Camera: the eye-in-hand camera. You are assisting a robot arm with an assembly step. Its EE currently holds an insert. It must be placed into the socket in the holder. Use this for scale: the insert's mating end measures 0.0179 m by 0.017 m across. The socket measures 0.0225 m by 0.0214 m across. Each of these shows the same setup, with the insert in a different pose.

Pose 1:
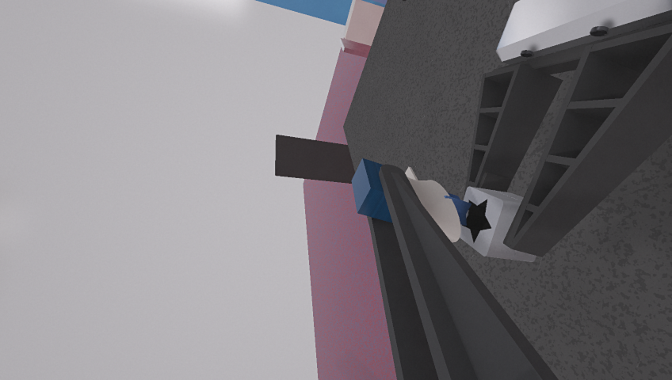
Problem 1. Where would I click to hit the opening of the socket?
(476, 218)
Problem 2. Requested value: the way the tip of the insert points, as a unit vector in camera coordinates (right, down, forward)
[0.93, 0.27, 0.24]

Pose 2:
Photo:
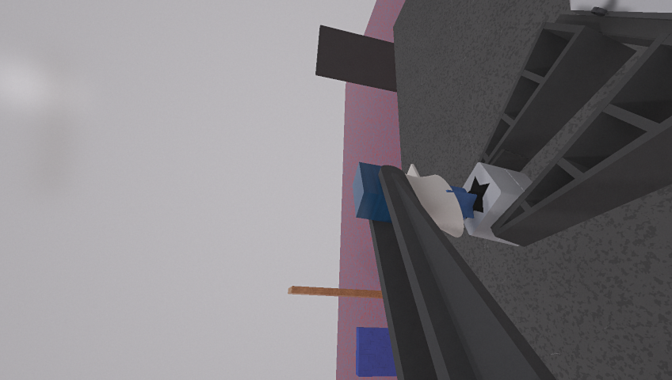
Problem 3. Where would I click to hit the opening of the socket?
(474, 197)
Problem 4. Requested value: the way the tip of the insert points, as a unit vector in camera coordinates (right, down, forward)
[0.98, 0.16, 0.12]

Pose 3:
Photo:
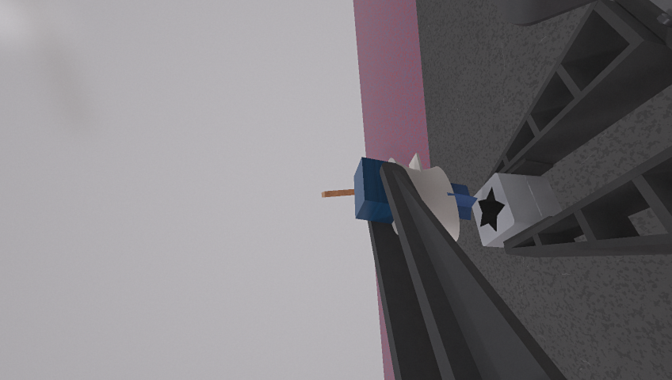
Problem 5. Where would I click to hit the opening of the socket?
(489, 210)
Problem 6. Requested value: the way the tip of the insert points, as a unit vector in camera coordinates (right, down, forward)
[0.97, 0.16, 0.16]

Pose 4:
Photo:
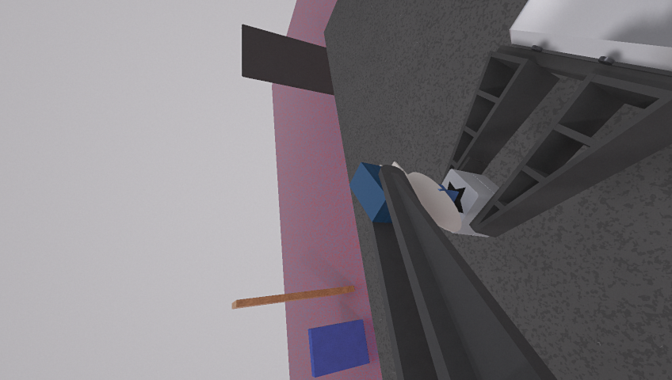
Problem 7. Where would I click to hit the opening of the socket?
(452, 200)
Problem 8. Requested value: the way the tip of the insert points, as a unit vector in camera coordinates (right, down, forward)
[0.86, 0.11, 0.50]

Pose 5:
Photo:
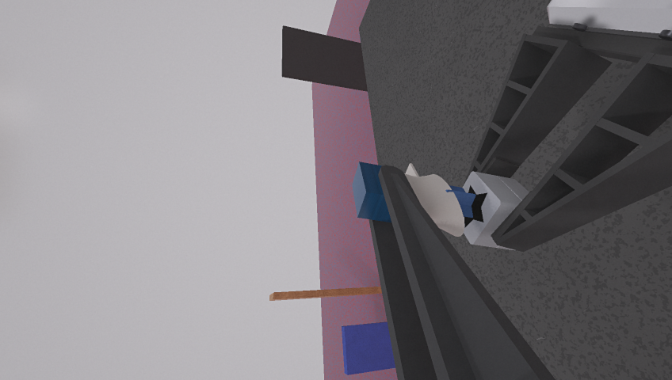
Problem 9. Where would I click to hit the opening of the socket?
(472, 206)
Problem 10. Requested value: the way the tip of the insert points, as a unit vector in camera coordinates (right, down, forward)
[0.97, 0.16, 0.16]

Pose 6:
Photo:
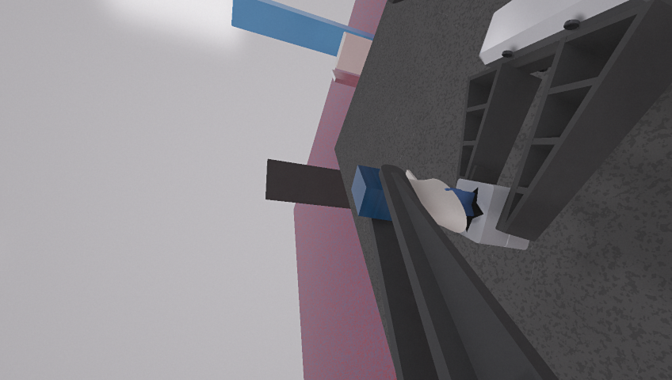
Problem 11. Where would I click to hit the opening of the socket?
(467, 208)
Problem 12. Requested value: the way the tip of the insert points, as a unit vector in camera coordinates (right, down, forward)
[0.98, 0.16, 0.15]

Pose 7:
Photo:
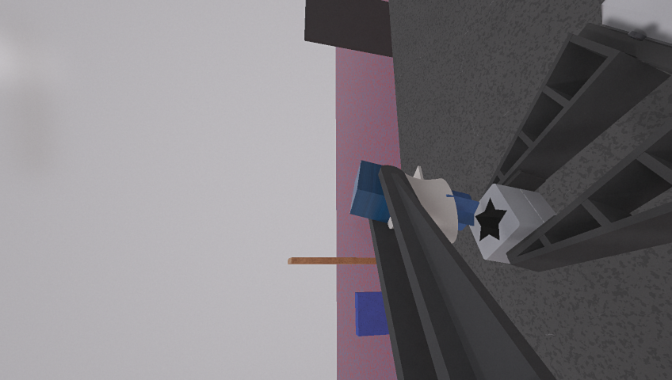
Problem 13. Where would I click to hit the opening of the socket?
(489, 221)
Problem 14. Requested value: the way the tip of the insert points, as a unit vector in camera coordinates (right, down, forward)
[0.97, 0.24, -0.01]

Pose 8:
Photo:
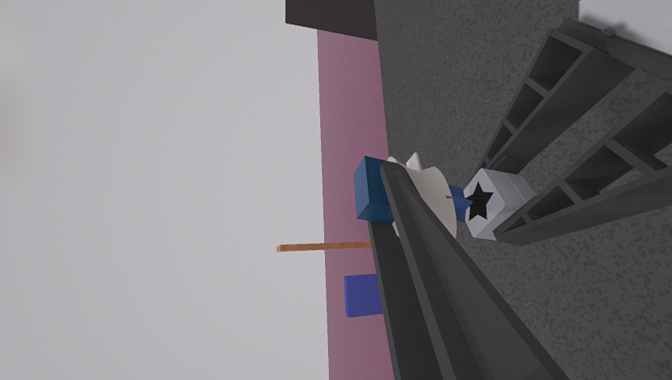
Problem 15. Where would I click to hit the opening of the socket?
(477, 202)
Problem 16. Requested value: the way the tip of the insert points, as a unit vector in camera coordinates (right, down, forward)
[0.95, 0.18, 0.26]
